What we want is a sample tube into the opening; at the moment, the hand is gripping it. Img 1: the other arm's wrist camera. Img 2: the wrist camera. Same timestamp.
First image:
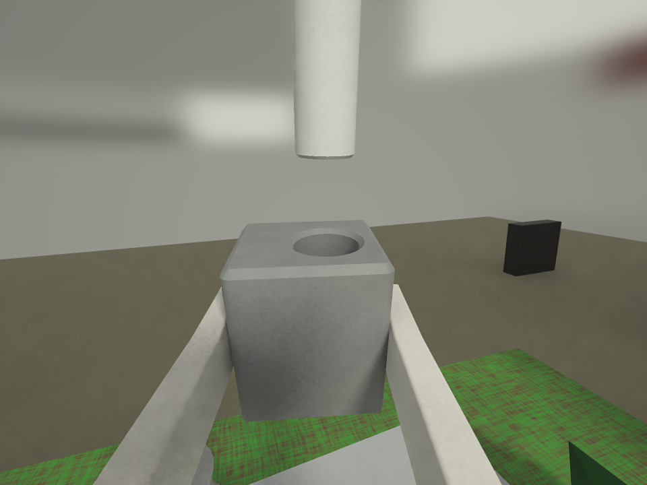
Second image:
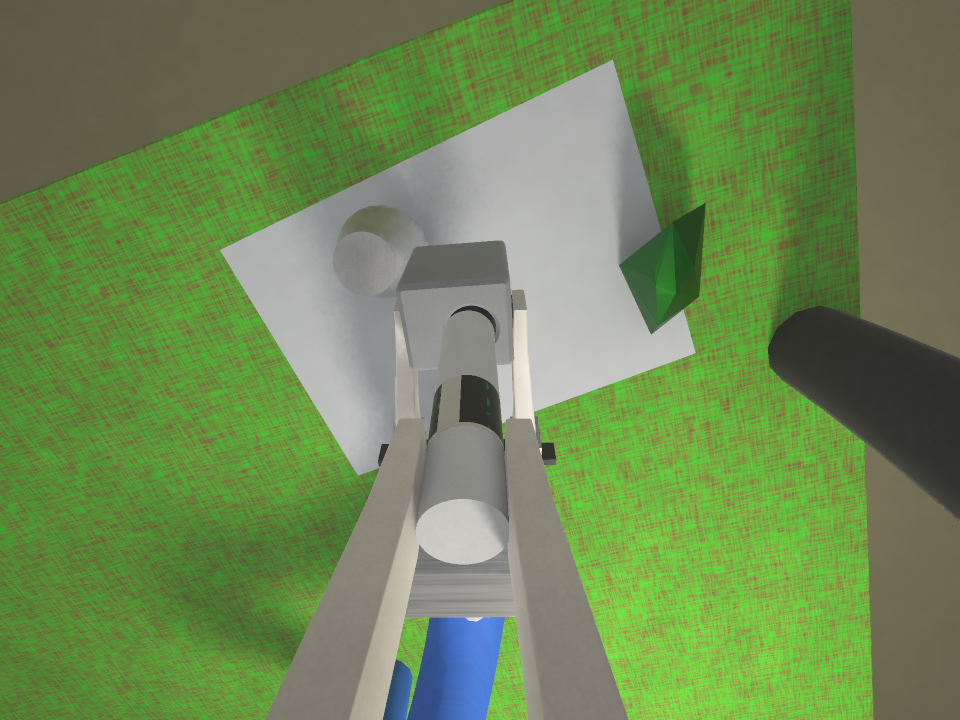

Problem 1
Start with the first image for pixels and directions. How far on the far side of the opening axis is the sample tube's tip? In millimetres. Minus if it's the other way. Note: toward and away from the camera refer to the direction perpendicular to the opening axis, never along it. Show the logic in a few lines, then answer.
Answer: The first image: tip at (324, 156), opening at (326, 240)
The second image: tip at (468, 333), opening at (471, 329)
Let g be the gap along the axis, d the offset away from the first image's camera, and s the offset to the right in the first image
s ≈ -0.3 mm
In the first image it looks 27.0 mm out along the axis: 0.93 g + 0.37 d = 27.0
In the second image it looks 1.3 mm out along the axis: 0.45 g - 0.89 d - 0.06 s = 1.3
Solving: g = 24.6 mm, d = 11.0 mm
Final answer: 11.0
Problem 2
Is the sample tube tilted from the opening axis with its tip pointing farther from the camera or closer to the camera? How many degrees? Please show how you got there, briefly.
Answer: If it were straight, the sample tube would be seen about 83° from end-on
It's seen about 84° from end-on
Its rear end leans 84 - 83 = 1° farther from the camera, so its tip points closer to the camera
Final answer: 1 degree closer
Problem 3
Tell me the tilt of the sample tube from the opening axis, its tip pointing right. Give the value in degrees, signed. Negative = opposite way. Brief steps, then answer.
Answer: Tip at (324, 156)
30 mm back along its center line: (325, 47)
If it were straight, that would be at (323, 47)
The difference has a component of 2.0 px right
At about 3.53 px/mm, that's 2.0 / 3.53 = 0.6 mm
Its rear end leans asin(0.6 / 30) = 1° that way, so its tip points left
Final answer: -1
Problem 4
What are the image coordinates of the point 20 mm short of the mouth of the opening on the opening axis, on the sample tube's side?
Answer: (325, 177)
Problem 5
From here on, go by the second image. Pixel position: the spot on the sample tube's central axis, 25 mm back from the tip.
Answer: (467, 366)
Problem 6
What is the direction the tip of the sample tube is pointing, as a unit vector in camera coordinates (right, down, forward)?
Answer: [-0.01, -0.50, 0.87]
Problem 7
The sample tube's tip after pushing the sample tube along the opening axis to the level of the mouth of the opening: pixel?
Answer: (470, 306)
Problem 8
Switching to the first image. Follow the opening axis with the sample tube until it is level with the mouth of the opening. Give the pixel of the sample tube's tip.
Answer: (325, 229)
